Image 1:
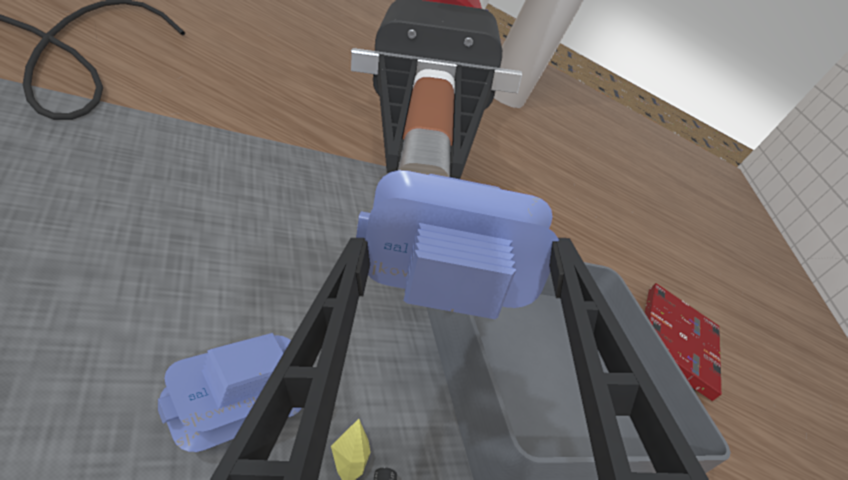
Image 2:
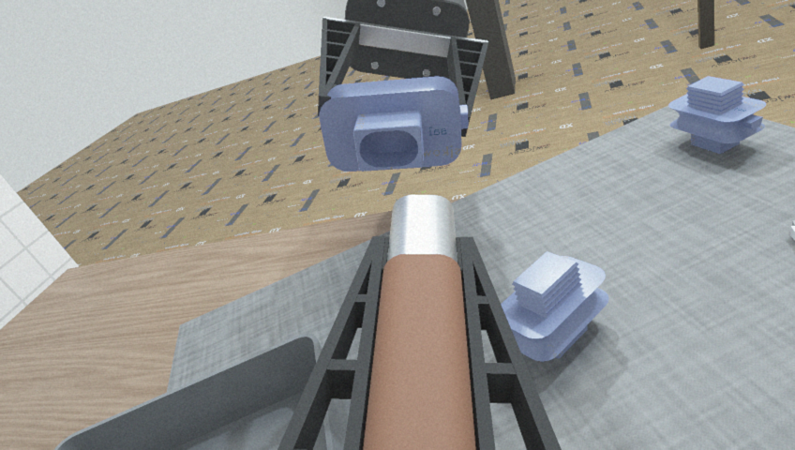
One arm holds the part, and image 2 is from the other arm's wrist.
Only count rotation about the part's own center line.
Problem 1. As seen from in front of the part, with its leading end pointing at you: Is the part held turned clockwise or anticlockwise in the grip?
anticlockwise
